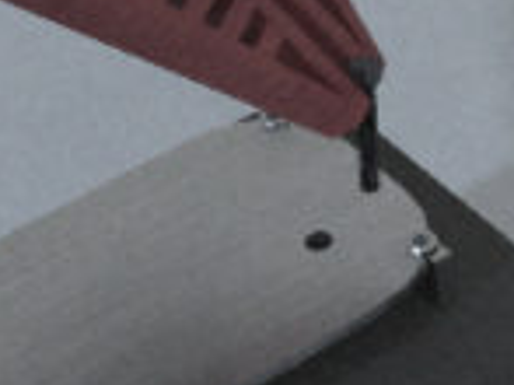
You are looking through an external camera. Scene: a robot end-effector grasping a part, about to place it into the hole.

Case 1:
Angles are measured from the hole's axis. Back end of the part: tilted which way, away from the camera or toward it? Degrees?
Away from the camera, 14°
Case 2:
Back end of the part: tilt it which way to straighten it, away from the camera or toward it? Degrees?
Toward the camera, 14°
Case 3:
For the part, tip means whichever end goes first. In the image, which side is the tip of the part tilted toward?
Left
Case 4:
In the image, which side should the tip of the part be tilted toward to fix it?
Right
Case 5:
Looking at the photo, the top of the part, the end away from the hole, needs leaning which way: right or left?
left
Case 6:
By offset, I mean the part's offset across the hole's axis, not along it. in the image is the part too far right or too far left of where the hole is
too far right
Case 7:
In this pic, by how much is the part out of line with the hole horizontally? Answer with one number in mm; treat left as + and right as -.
-8.4 mm
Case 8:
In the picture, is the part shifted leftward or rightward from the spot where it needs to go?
It's shifted rightward.
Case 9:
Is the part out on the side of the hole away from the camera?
No
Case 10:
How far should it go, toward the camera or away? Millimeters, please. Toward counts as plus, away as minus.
-2.8 mm
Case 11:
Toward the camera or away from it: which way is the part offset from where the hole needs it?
Toward
